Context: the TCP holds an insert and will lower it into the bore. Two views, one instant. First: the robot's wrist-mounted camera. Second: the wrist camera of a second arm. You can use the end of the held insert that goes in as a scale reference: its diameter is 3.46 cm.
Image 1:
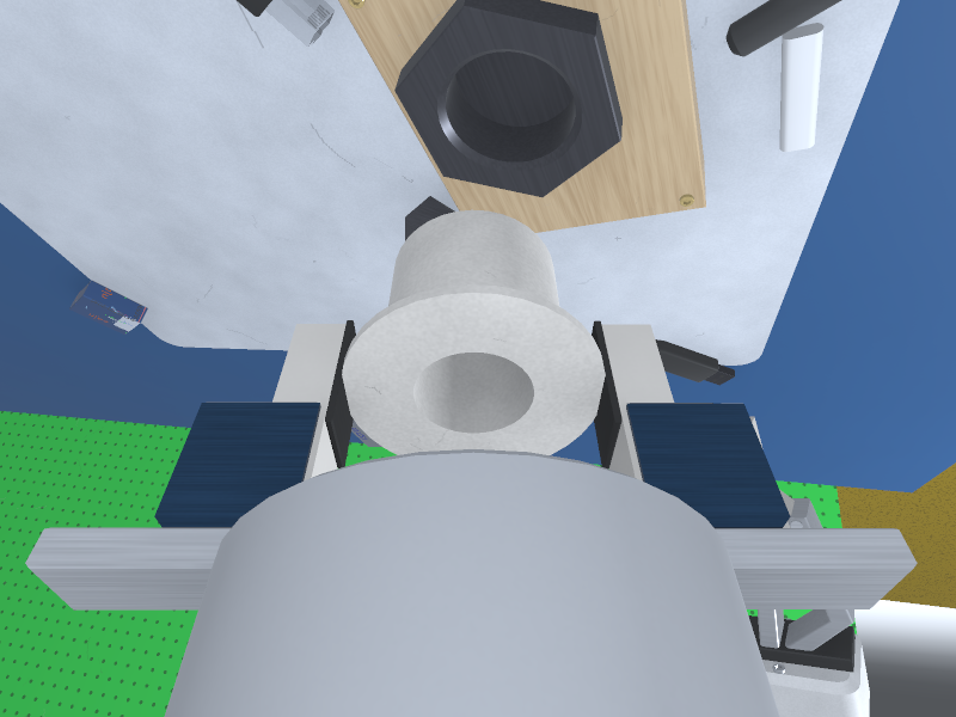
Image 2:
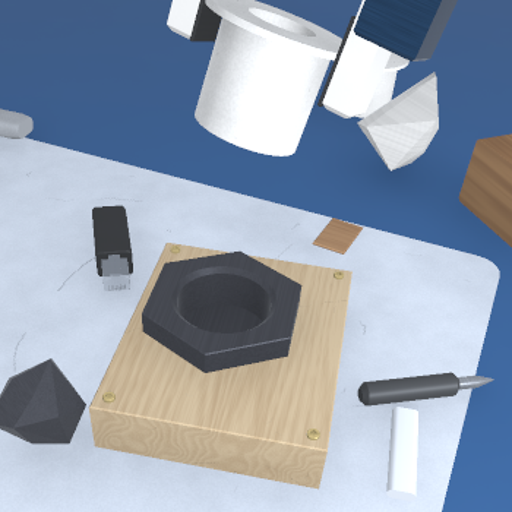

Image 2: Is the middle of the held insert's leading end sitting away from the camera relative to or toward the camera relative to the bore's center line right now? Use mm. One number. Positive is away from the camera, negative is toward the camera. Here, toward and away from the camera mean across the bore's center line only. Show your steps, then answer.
Image 2: leading end at [245, 131], bore at [224, 298]
Image 1: leading end at [474, 280], bore at [508, 116]
Let g be the gap along the axis, d the offset away from image 2's camera, and s the offset to the right in image 2
s ≈ 4.4 mm
In image 2 it looks 53.9 mm out along the axis: 0.78 g + 0.63 d - 0.01 s = 53.9
In image 1 it looks 33.7 mm out along the axis: 0.64 g - 0.61 d - 0.47 s = 33.7
Solving: g = 63.1 mm, d = 7.5 mm
=> +7.5
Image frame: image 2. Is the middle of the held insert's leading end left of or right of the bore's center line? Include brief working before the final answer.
Leading end at [245, 131], bore at [224, 298]
Gap along the axis ≈ 63.2 mm
Pushed straight in, it lands at [236, 286]
Its miss has a component of 11.5 px right
Scale that way ≈ 2.58 px/mm
Offset = 11.5 / 2.58 = 4.5 mm
=> Right
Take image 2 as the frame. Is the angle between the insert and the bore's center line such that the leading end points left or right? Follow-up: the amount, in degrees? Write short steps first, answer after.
Leading end at [245, 131]
30 mm back along its center line: [278, 34]
If it were straight, that would be at [251, 33]
The difference has a component of 27.1 px right
At about 3.37 px/mm, that's 27.1 / 3.37 = 8.0 mm
Its rear end leans asin(8.0 / 30) = 15° that way, so its leading end points left
=> 15 degrees left
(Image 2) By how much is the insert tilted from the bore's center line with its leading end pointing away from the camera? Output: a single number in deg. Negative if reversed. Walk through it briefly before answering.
If it were straight, the insert would be seen about 64° from end-on
It's seen about 74° from end-on
Its rear end leans 74 - 64 = 10° away from the camera, so its leading end points toward the camera
=> -10
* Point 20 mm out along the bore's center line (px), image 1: [499, 167]
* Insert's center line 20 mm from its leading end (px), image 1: [473, 343]
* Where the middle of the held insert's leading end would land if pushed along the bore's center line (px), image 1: [509, 89]
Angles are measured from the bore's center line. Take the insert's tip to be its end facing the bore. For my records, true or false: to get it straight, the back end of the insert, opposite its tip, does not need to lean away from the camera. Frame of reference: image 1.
False
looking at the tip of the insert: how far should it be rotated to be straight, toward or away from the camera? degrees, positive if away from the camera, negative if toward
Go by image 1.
-17°
